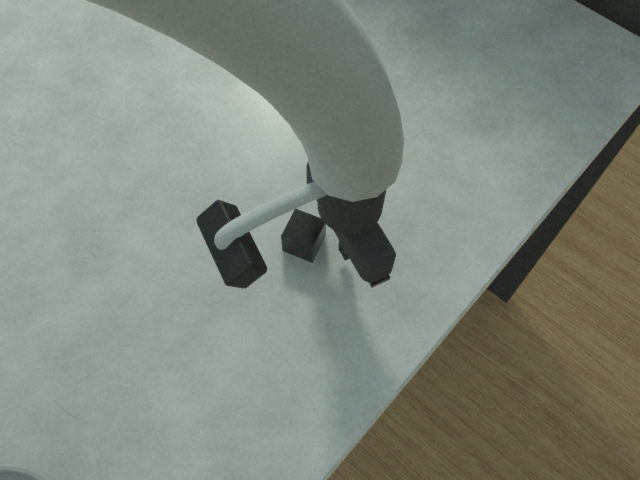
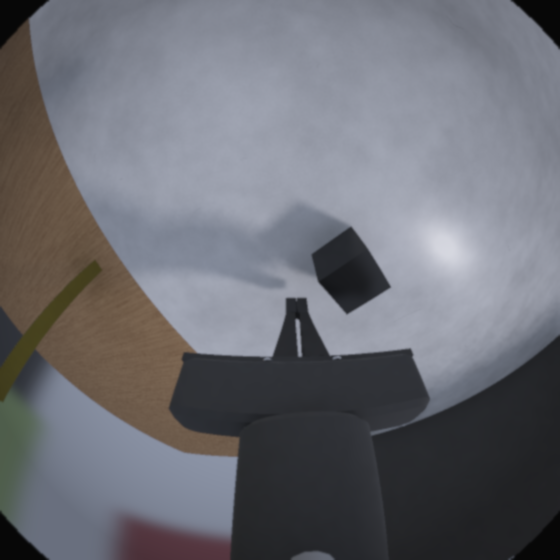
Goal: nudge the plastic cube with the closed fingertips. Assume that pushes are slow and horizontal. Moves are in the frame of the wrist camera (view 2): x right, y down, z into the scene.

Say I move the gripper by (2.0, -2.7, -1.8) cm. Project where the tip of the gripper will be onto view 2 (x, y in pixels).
(329, 262)

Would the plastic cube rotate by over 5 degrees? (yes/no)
yes

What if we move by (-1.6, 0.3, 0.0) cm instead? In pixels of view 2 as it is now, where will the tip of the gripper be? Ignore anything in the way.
(273, 305)
